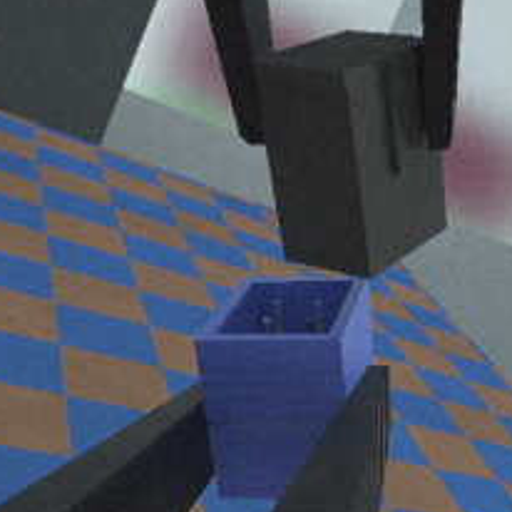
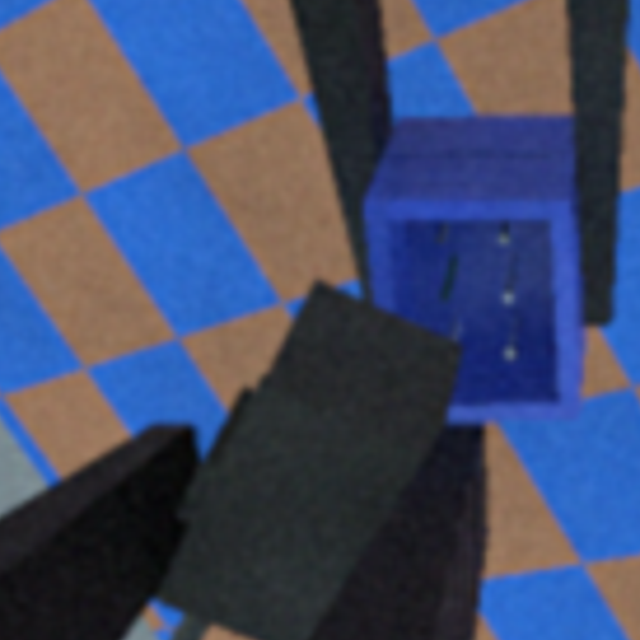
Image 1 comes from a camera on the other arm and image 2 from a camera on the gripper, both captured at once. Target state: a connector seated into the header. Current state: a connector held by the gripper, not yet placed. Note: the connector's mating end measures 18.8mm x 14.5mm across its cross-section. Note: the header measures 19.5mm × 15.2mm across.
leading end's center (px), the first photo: [369, 245]
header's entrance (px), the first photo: [288, 305]
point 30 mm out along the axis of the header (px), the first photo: [263, 87]
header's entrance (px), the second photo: [475, 315]
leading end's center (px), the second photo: [348, 396]
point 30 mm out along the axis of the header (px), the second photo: [438, 479]
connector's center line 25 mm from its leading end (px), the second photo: [302, 520]
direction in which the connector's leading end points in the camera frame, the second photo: [-0.07, -0.34, 0.94]
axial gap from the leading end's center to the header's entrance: 7.4 mm
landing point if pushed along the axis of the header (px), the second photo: [361, 360]
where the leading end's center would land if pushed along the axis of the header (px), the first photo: [372, 293]
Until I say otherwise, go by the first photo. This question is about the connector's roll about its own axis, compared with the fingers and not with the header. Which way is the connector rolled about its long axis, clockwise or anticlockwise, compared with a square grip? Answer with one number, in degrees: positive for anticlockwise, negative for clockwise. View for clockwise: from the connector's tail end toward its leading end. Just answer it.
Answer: -28
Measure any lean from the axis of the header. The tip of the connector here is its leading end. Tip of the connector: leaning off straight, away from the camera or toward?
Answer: Away
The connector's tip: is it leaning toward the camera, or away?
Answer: away
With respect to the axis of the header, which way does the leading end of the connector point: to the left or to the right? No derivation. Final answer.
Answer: right
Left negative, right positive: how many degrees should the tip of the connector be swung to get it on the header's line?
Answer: -3°
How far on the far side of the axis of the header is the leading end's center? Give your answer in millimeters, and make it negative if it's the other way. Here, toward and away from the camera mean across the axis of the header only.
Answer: 2.1
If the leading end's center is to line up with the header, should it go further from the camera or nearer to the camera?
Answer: nearer
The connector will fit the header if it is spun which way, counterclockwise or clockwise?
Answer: counterclockwise
